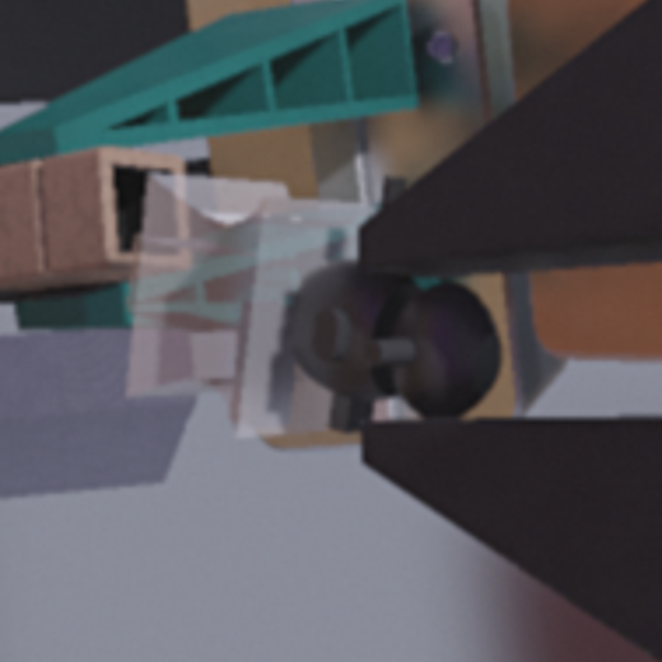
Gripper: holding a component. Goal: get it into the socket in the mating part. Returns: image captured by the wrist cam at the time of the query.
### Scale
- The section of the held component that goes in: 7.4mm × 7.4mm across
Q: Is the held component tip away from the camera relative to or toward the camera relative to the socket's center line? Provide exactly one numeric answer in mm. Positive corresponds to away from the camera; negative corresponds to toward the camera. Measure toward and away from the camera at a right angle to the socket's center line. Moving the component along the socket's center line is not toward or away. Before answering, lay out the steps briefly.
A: Tip at (159, 274), socket at (146, 210)
Gap along the axis ≈ 4.3 mm
Pushed straight in, it lands at (128, 278)
Its miss has a component of 29.5 px toward the camera
Scale that way ≈ 6.9 px/mm
Offset = 29.5 / 6.9 = 4.3 mm
Answer: -4.3
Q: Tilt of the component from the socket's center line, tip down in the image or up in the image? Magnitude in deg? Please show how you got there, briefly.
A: Tip at (159, 274)
30 mm back along its center line: (377, 334)
If it were straight, that would be at (408, 242)
The difference has a component of 84.4 px down in the image
At about 11.52 px/mm, that's 84.4 / 11.52 = 7.3 mm
Its tail end leans asin(7.3 / 30) = 14° that way, so its tip points up in the image
Answer: Up, 14°
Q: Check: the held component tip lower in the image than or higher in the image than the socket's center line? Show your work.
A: Tip at (159, 274), socket at (146, 210)
Gap along the axis ≈ 4.3 mm
Pushed straight in, it lands at (128, 278)
Its miss has a component of 64.5 px down in the image
Scale that way ≈ 9.9 px/mm
Offset = 64.5 / 9.9 = 6.5 mm
Answer: Lower
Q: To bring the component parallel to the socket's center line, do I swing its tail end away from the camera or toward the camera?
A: Away
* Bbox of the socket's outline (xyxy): [113, 166, 177, 252]
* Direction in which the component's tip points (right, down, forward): [-0.73, -0.23, 0.64]
